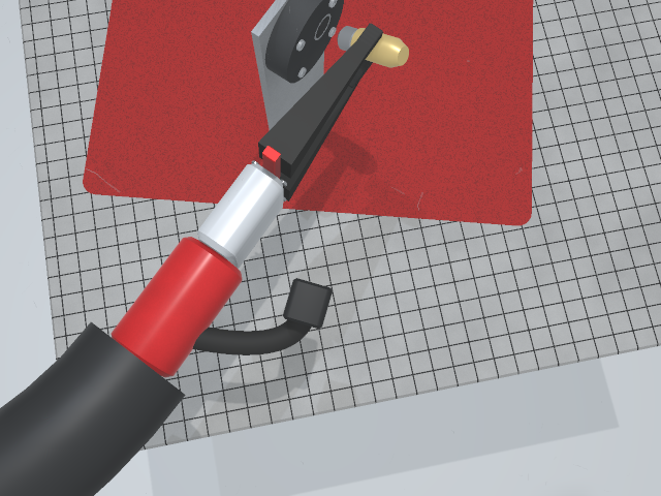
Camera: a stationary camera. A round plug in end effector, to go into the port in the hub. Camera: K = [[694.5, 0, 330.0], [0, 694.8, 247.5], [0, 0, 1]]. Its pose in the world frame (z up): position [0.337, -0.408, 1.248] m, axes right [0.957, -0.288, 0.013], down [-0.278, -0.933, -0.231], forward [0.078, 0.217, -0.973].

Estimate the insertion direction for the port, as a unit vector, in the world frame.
[-0.64, 0.77, 0.00]
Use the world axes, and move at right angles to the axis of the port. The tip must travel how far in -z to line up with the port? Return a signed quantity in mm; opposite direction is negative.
0
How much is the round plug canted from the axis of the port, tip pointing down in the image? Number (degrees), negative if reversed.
+10.7
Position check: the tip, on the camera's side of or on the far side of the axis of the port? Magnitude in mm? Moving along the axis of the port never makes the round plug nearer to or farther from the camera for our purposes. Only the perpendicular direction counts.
Hard to tell from this view: probably between 7 mm to the camera's side and 3 mm to the far side. A closer look or another angle would help.
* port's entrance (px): (322, 27)
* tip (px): (342, 37)
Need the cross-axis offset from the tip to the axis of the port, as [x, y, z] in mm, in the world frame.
[-1.1, -0.9, 0.3]
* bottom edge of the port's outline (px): (316, 38)
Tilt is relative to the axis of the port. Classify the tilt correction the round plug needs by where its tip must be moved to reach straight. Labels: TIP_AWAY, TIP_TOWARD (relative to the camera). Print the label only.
TIP_TOWARD
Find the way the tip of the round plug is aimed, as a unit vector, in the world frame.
[-0.57, 0.70, -0.43]
